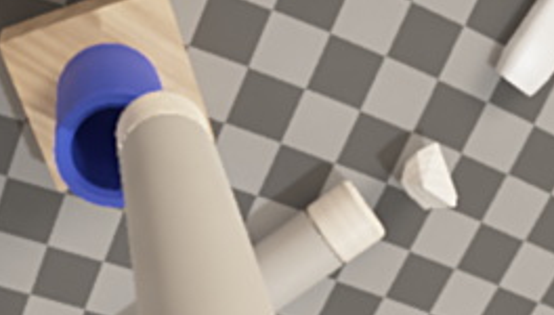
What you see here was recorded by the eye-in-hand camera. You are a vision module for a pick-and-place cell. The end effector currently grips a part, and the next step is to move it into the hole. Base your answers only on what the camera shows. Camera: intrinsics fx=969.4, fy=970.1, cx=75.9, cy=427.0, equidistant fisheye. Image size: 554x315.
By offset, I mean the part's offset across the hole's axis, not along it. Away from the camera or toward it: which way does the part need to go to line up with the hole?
away
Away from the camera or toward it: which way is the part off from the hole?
toward
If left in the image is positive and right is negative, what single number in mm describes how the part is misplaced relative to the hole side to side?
-9.7 mm
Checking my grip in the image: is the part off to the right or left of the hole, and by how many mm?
Right, 9.7 mm
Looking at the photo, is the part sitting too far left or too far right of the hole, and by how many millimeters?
Too far right, 9.7 mm
